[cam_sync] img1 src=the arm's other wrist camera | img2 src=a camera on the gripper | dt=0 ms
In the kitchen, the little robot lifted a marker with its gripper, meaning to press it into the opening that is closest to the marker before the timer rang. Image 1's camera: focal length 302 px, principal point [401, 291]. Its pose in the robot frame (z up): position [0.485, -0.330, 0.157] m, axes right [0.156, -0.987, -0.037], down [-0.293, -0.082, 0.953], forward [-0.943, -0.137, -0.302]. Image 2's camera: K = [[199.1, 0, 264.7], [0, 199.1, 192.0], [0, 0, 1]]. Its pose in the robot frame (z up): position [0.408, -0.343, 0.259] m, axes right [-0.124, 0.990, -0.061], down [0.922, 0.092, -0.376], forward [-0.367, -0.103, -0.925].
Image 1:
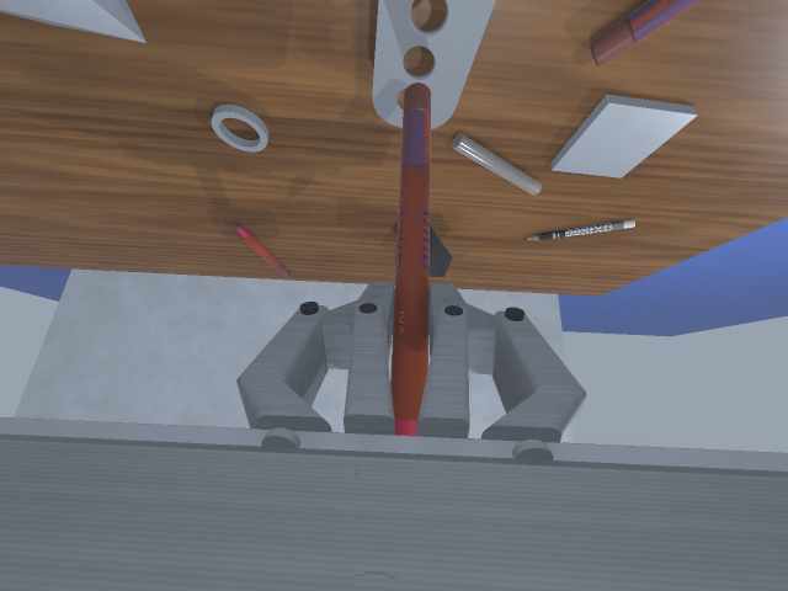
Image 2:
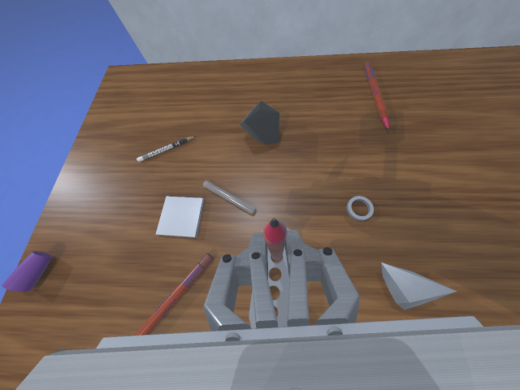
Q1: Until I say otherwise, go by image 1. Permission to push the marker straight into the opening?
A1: Yes. It's lined up and straight, so guide it straight in.
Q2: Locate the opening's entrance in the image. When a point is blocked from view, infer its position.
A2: [418, 64]
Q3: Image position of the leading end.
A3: [417, 93]
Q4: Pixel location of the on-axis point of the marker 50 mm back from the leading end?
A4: [414, 195]
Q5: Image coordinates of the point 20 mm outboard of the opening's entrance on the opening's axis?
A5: [417, 98]
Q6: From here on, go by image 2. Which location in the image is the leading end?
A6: [276, 255]
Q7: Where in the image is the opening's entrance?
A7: [277, 256]
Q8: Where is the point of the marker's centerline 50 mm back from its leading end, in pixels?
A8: [276, 250]
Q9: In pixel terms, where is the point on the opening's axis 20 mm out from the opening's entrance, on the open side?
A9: [276, 255]
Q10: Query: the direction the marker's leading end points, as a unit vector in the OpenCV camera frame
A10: [0.06, 0.38, 0.92]
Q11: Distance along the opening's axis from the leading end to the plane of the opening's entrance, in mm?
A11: 17 mm
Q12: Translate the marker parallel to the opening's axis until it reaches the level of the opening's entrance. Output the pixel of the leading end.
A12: [277, 256]
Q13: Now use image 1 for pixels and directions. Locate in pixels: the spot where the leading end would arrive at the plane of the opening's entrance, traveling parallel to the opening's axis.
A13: [418, 64]
